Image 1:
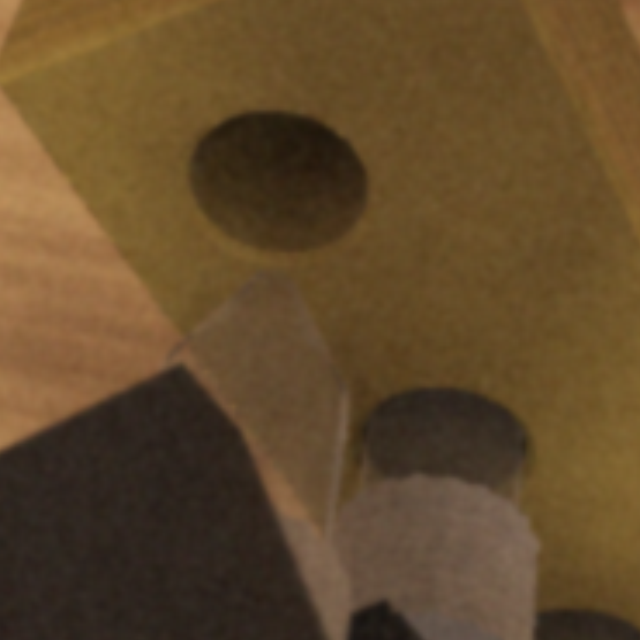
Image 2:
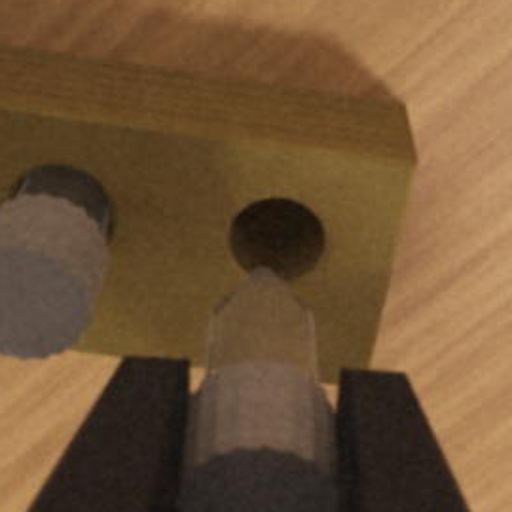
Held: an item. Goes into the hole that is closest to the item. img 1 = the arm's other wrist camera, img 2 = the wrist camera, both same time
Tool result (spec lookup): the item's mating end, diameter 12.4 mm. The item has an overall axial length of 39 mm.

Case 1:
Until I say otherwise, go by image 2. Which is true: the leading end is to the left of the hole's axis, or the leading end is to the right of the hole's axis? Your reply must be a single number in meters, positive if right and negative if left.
-0.0016

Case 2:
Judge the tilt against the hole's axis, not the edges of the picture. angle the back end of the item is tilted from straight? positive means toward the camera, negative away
-2°

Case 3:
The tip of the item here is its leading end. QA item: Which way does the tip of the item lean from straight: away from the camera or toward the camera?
The tip leans 2° toward the camera.

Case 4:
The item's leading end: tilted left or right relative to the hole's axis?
Left
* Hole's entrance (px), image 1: (276, 191)
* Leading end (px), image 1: (273, 286)
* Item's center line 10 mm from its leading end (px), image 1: (253, 386)
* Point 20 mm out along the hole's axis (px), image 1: (233, 392)
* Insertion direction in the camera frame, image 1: [0.14, -0.69, 0.71]
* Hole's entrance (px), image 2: (276, 243)
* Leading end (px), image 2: (262, 277)
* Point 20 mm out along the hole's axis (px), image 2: (272, 328)
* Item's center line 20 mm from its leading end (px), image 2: (260, 378)
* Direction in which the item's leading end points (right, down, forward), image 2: [-0.01, -0.56, 0.83]
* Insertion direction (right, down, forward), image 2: [0.02, -0.52, 0.85]
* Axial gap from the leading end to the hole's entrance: 0.0086 m
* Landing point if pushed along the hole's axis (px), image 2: (265, 243)
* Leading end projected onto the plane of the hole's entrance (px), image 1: (289, 206)

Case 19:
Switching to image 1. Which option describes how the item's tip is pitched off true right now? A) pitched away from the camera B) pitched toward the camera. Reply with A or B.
A
